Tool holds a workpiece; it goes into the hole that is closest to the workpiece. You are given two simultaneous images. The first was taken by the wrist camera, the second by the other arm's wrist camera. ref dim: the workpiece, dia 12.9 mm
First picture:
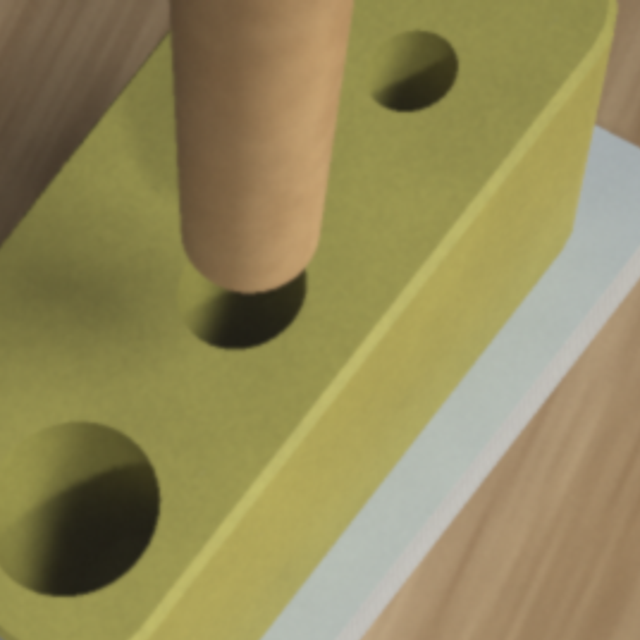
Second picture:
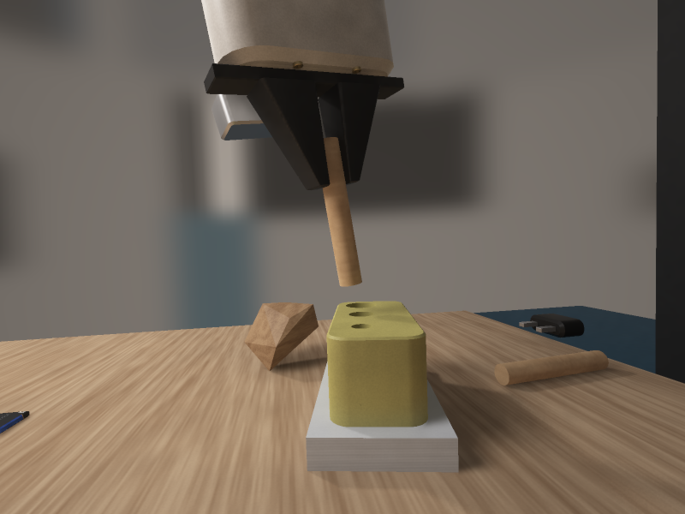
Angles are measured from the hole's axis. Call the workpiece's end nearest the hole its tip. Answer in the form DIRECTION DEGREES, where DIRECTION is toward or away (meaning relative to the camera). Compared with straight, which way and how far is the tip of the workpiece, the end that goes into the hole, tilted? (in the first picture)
away 2
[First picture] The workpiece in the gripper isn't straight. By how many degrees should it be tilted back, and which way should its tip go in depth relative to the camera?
2°, tip toward the camera
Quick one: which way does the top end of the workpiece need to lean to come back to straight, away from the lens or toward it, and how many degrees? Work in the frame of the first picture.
Away from the lens, 2°
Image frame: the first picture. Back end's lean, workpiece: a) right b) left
a
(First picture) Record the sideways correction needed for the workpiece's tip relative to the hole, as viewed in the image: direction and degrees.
Right, 9°
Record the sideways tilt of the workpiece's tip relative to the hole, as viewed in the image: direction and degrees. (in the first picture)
Left, 9°
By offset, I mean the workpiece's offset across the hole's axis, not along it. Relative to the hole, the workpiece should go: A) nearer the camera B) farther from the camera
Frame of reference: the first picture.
B
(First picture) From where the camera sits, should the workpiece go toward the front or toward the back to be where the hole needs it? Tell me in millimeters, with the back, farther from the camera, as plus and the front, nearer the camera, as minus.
+4.9 mm
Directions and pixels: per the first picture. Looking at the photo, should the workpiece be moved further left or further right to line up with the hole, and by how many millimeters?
Further left, 2.4 mm
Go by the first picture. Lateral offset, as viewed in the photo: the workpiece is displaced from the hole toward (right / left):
Right
